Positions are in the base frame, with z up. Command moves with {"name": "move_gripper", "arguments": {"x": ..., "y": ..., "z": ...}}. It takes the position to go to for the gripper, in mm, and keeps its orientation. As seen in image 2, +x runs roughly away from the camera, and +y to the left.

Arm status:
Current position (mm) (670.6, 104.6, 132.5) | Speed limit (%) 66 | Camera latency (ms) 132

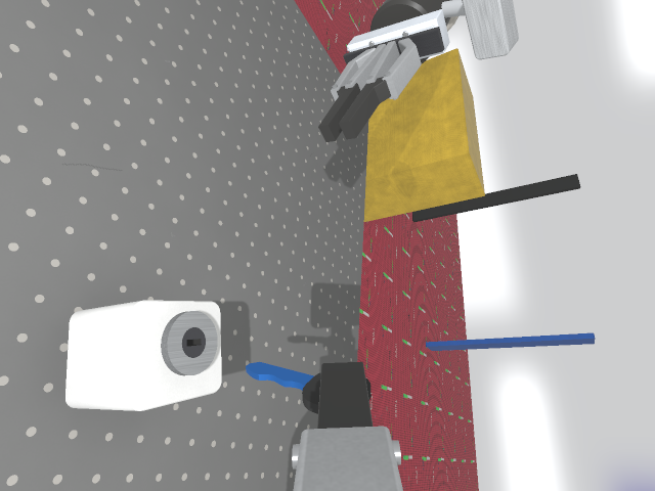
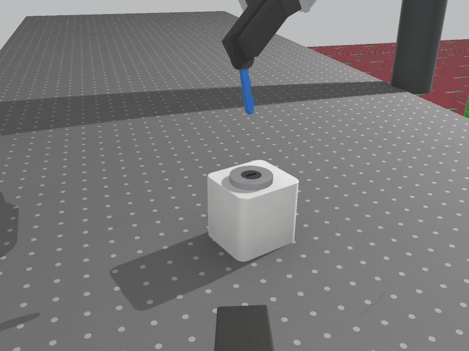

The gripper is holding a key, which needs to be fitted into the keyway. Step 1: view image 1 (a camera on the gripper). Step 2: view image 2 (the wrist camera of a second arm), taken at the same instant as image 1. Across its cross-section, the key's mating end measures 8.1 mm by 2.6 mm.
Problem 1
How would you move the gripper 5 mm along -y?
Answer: {"name": "move_gripper", "arguments": {"x": 670.6, "y": 99.6, "z": 132.5}}
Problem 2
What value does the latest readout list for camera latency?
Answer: 132 ms
